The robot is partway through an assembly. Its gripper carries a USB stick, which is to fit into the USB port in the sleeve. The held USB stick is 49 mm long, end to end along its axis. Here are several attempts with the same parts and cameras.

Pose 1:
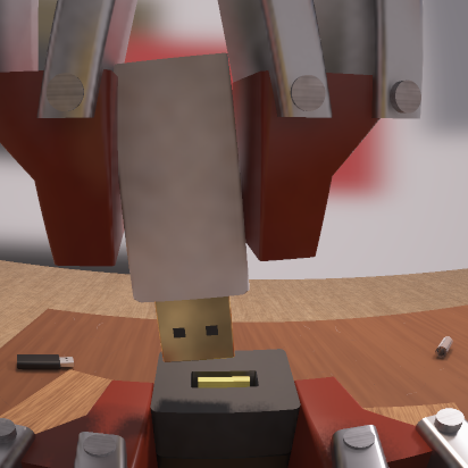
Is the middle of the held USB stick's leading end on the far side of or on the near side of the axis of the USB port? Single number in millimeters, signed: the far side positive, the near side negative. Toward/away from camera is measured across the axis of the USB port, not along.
-2
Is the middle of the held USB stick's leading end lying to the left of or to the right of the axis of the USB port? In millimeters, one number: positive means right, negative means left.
-4
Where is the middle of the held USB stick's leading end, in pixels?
(199, 354)
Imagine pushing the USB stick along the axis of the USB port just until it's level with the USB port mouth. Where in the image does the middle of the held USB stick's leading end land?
(199, 386)
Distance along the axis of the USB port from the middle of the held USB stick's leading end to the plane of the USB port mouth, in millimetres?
8 mm

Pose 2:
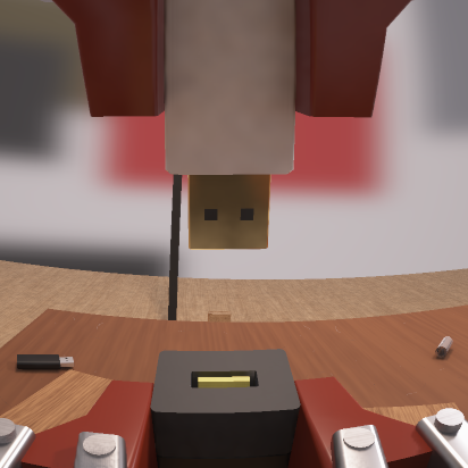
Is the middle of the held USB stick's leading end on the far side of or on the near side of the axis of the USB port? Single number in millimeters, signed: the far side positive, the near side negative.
0
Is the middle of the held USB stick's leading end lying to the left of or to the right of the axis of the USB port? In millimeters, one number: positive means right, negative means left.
0
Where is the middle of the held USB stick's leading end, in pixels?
(227, 244)
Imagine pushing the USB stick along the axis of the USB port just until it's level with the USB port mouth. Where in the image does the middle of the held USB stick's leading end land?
(224, 379)
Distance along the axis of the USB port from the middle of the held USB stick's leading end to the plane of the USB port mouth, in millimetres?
28 mm

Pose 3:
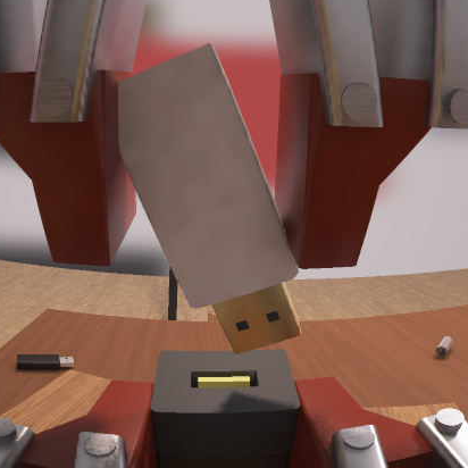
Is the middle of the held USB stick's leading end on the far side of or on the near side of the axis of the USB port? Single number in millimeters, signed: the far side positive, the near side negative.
1
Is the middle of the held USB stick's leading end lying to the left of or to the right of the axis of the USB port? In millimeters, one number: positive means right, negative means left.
7
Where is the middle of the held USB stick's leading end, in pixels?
(267, 338)
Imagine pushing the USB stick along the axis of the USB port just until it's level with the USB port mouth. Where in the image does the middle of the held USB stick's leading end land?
(264, 377)
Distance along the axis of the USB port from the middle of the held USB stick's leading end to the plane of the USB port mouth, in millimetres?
9 mm

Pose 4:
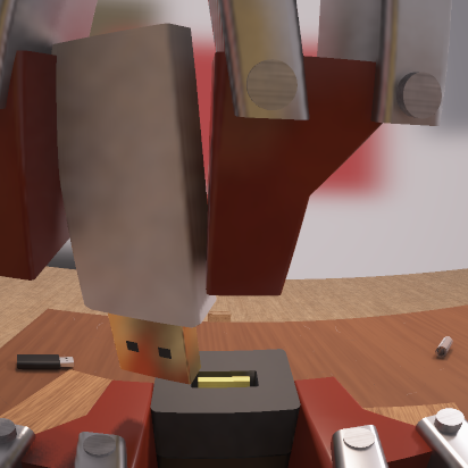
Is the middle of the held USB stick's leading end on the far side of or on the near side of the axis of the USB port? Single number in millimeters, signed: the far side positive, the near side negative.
-8
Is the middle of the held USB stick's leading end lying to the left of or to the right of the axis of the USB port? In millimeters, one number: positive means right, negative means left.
-11
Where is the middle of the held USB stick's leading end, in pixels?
(160, 369)
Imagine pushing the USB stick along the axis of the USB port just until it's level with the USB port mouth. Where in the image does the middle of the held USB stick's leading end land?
(163, 411)
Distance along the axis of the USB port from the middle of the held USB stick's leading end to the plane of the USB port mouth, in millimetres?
10 mm

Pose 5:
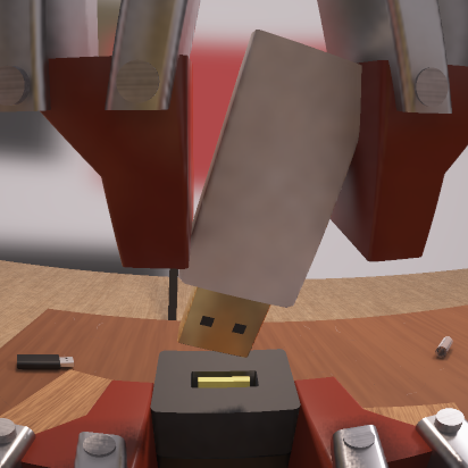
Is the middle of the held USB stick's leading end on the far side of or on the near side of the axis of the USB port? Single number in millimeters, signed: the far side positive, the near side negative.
-2
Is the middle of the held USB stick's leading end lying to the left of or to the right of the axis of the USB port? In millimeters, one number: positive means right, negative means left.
-2
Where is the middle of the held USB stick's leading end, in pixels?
(212, 343)
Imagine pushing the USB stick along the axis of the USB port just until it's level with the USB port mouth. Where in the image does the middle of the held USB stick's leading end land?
(211, 387)
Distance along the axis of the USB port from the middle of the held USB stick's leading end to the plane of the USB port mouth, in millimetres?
10 mm

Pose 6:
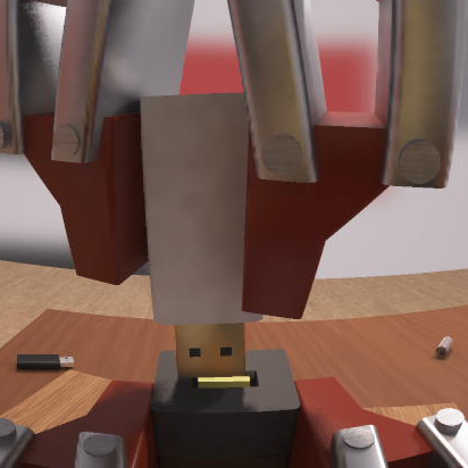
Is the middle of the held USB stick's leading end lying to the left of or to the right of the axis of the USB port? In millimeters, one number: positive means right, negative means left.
-2
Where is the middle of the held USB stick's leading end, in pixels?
(211, 371)
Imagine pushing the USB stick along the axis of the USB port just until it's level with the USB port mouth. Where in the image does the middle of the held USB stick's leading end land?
(211, 379)
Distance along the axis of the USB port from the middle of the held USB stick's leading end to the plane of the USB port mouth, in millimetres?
2 mm

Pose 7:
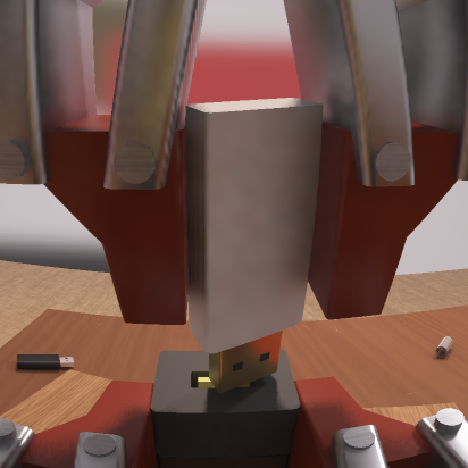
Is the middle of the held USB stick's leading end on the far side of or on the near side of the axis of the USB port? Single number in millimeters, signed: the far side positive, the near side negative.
0
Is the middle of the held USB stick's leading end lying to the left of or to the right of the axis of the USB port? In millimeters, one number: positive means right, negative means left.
3
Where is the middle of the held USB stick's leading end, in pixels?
(243, 375)
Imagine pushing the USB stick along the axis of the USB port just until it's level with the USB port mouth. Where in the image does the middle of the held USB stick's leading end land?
(243, 380)
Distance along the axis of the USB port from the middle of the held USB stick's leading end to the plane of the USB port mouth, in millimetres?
1 mm

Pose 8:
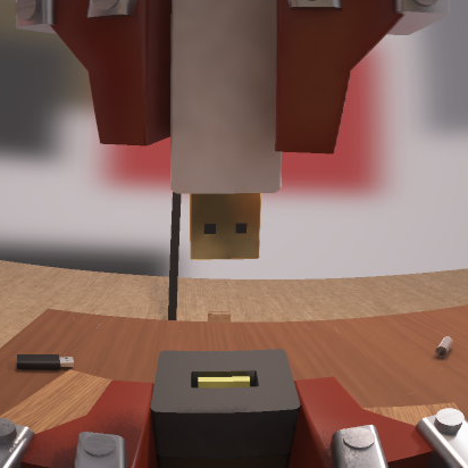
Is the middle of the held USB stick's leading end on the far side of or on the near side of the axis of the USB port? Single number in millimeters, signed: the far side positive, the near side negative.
8
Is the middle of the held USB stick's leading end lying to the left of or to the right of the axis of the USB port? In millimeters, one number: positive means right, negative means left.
-1
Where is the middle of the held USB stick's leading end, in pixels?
(224, 255)
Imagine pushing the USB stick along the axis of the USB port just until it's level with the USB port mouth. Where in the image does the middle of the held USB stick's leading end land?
(222, 354)
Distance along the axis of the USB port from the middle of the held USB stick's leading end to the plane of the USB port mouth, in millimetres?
22 mm
